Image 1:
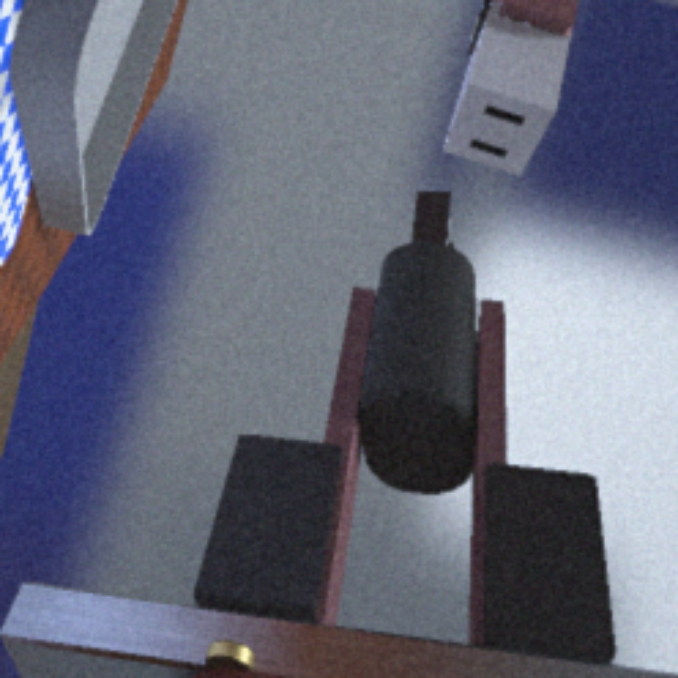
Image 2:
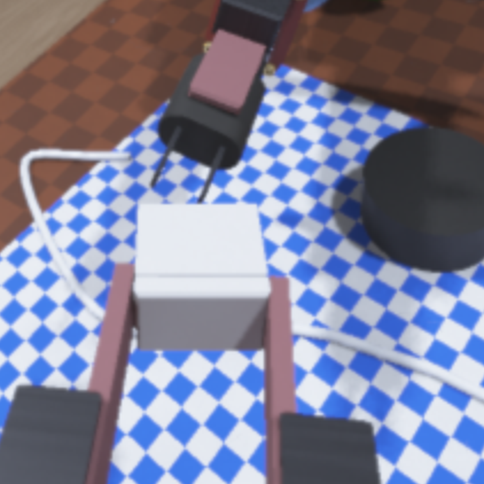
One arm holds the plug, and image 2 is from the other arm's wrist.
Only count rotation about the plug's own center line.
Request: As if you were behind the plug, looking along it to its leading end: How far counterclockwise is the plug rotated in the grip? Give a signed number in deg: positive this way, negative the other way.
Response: 5
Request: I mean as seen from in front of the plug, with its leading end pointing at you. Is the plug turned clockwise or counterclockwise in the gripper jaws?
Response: Clockwise
